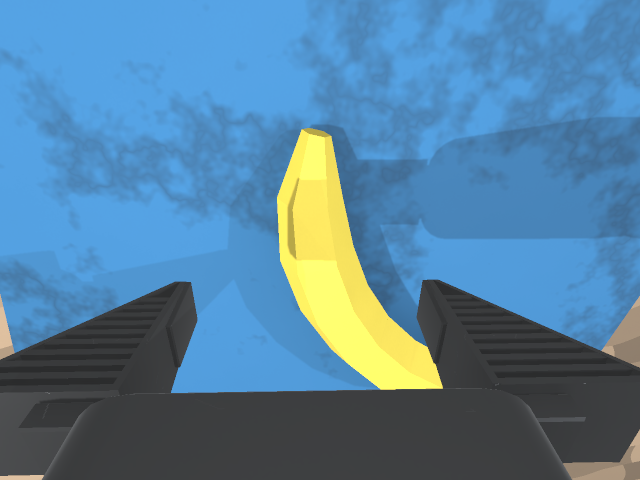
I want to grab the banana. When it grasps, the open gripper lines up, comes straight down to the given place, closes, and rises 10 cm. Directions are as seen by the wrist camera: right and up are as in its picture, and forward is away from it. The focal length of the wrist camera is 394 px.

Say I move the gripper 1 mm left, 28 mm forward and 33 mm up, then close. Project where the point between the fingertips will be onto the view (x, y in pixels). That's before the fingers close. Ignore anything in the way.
(308, 199)

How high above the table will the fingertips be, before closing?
19 mm

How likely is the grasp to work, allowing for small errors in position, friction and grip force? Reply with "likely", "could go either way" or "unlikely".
could go either way
